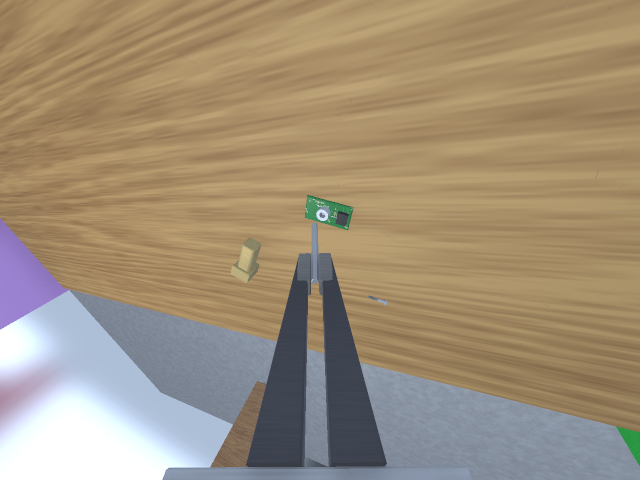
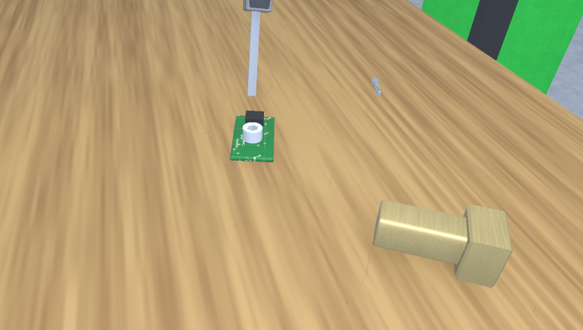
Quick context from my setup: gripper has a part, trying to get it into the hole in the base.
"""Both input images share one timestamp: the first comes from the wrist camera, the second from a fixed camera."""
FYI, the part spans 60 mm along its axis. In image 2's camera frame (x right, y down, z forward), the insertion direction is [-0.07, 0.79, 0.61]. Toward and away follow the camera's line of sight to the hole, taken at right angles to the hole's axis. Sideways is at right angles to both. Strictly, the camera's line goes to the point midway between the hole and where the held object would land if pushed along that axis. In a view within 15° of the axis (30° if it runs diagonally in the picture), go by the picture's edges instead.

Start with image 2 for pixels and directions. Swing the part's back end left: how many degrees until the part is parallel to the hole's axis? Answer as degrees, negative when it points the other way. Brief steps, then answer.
Tip at [251, 95]
30 mm back along its center line: [254, 34]
If it were straight, that would be at [252, 39]
The difference has a component of 1.9 px right
At about 2.09 px/mm, that's 1.9 / 2.09 = 0.9 mm
Its back end leans asin(0.9 / 30) = 2° that way, so its tip points left
Answer: +2
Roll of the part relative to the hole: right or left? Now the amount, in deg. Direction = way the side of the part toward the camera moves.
Hard to tell from this view: somewhere between 5° left and 38° right. A closer look or another angle would help.
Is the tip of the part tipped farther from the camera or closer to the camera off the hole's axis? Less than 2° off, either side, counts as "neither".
closer
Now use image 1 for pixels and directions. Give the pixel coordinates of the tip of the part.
[314, 224]
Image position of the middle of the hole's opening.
[322, 215]
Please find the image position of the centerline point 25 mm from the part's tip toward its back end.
[314, 244]
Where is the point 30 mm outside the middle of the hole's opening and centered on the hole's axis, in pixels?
[309, 232]
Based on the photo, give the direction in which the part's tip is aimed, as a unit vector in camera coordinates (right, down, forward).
[0.00, -0.59, 0.81]
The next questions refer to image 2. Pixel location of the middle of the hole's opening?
[252, 127]
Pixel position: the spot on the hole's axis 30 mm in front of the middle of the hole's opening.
[253, 76]
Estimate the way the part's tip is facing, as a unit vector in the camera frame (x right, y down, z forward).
[-0.08, 0.95, 0.29]
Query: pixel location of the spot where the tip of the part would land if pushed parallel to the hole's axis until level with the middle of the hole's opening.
[250, 127]
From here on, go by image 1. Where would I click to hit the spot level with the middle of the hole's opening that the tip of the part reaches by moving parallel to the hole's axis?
[322, 214]
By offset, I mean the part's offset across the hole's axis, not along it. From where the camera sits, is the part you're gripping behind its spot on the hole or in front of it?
In front
